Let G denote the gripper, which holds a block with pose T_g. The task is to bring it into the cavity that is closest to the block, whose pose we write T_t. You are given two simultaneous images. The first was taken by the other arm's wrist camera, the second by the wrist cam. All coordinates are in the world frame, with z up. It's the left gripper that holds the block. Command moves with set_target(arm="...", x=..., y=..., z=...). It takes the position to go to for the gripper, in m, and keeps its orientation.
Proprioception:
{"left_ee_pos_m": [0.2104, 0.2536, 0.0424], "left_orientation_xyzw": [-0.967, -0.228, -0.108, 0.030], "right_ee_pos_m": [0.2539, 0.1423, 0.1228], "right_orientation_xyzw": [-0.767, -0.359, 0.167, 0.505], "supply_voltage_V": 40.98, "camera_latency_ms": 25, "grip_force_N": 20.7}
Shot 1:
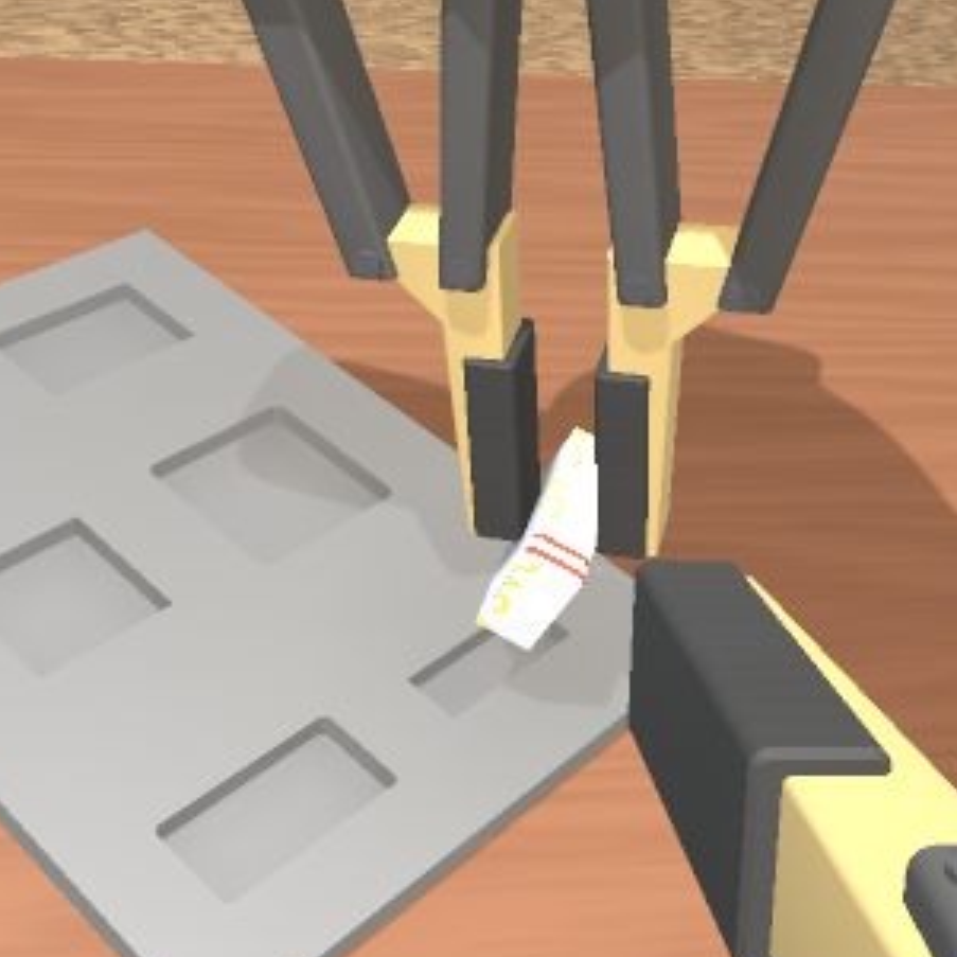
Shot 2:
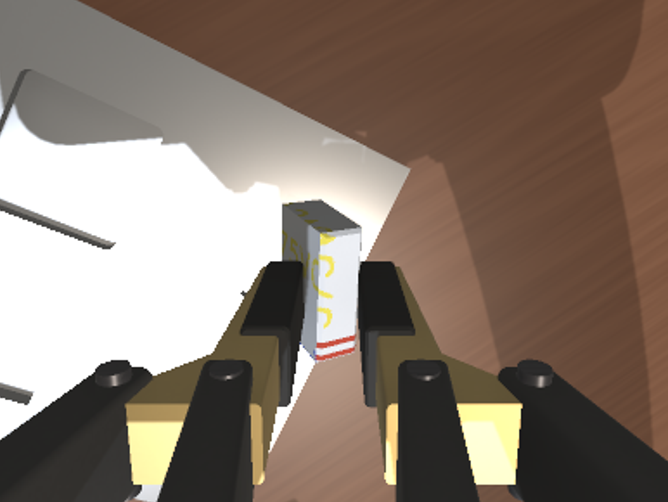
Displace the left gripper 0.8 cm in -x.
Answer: set_target(arm="left", x=0.2024, y=0.2536, z=0.0424)
